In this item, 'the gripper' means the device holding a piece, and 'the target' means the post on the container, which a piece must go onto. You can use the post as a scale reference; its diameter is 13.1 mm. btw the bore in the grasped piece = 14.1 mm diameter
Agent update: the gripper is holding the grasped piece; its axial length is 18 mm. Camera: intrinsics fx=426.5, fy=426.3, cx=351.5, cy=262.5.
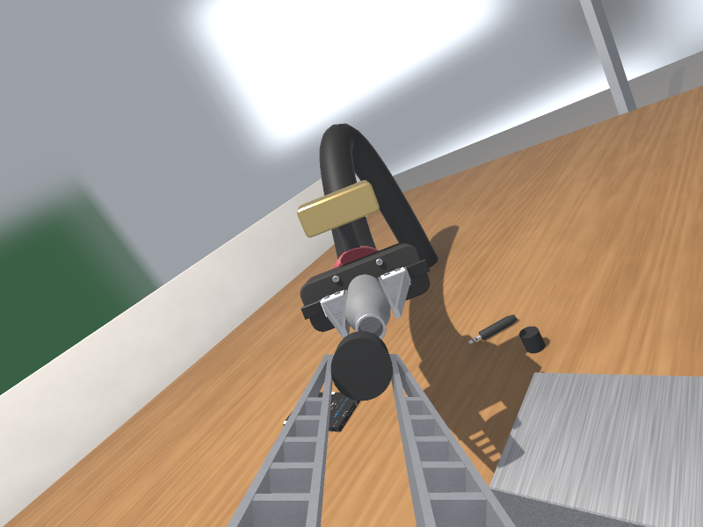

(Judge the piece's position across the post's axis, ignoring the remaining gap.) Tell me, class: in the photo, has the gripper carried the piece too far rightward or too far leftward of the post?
It has carried it too far leftward.
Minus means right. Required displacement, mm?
-4.5 mm
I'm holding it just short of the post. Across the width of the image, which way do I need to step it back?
To the right.
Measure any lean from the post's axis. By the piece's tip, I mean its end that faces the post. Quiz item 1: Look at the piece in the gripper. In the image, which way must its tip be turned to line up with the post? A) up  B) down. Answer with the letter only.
A
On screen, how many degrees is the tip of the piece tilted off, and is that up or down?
7.0°, down
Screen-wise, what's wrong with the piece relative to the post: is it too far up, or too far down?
It's too far up on the screen.
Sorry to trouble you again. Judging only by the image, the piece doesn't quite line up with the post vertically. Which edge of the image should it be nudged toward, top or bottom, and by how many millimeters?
Bottom, 1.8 mm
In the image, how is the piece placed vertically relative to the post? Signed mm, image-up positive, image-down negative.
+1.8 mm
